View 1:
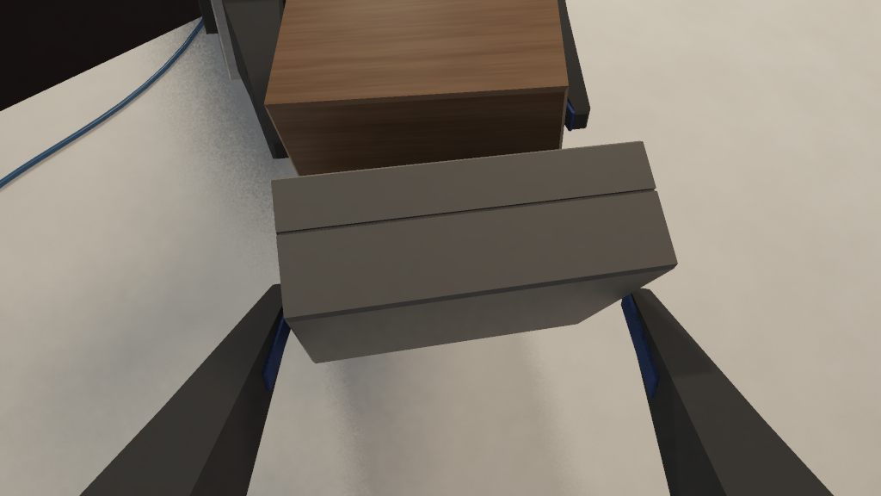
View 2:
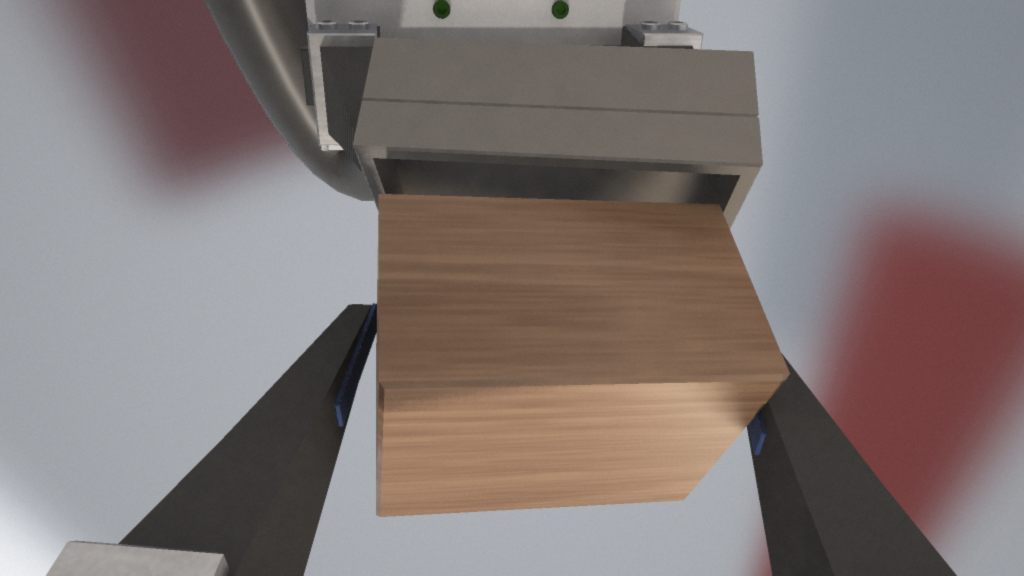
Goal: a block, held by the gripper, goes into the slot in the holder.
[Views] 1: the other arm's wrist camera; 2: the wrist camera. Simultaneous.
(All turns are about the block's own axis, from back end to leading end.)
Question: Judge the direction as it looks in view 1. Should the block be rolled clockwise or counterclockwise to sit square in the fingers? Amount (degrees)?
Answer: 10° clockwise

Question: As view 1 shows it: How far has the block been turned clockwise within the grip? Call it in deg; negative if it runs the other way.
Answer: -10

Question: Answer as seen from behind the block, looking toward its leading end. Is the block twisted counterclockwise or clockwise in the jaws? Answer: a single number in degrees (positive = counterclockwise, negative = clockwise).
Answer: -10
